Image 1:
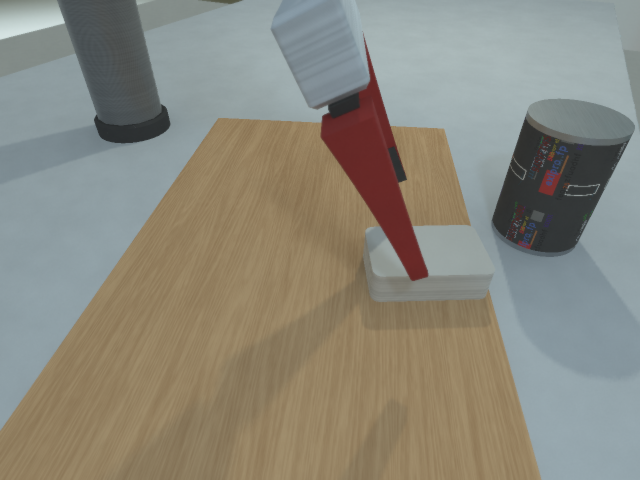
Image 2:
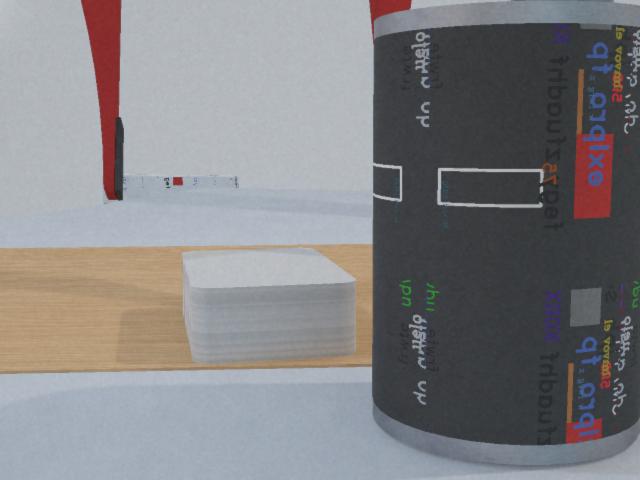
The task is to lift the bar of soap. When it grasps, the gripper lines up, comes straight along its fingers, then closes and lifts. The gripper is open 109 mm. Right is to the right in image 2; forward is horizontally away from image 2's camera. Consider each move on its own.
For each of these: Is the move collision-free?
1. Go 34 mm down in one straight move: Yes
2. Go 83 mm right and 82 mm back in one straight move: Yes
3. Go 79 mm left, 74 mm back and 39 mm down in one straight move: No
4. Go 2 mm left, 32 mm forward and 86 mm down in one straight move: No
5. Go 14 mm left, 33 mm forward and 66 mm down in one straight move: No
